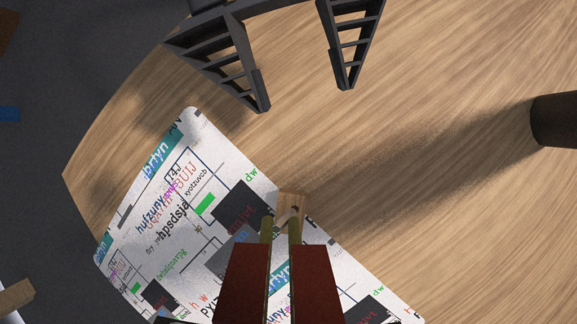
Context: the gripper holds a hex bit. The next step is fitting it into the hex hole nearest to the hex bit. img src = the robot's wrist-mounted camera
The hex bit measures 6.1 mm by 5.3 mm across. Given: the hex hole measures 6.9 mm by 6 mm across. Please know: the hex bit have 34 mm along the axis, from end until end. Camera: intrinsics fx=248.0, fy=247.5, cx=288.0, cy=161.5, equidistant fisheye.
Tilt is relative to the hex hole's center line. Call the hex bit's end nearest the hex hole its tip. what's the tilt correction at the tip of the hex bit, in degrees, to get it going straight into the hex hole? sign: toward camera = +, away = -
-5°

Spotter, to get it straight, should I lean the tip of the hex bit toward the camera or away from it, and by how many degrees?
Away from the camera, 5°

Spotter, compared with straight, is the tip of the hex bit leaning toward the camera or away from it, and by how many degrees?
Toward the camera, 5°

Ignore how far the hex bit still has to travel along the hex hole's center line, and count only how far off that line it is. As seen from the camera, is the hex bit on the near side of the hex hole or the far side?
near

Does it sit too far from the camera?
No.

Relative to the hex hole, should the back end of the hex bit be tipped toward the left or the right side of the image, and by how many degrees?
Toward the right side, 11 degrees
